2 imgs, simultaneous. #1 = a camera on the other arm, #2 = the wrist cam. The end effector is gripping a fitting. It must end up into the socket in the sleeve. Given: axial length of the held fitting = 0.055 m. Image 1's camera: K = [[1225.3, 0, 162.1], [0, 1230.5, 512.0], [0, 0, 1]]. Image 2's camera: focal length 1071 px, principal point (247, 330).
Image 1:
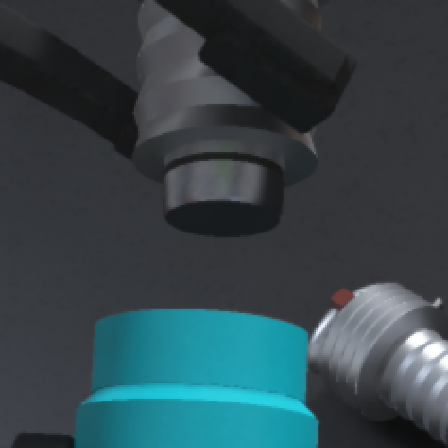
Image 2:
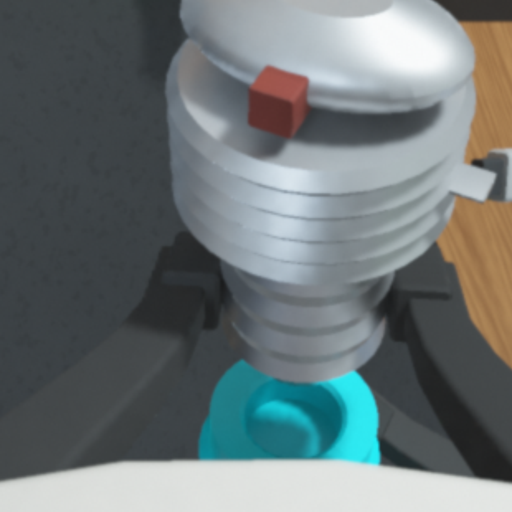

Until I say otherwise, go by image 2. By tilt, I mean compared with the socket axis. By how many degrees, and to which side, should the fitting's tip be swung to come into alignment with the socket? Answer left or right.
2 degrees, left
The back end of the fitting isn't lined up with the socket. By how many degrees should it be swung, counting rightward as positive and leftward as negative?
+2°
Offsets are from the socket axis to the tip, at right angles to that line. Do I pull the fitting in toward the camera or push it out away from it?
Pull it in toward the camera, 1.9 mm.
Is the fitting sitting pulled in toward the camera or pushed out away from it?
Pushed out away from the camera, 1.9 mm.
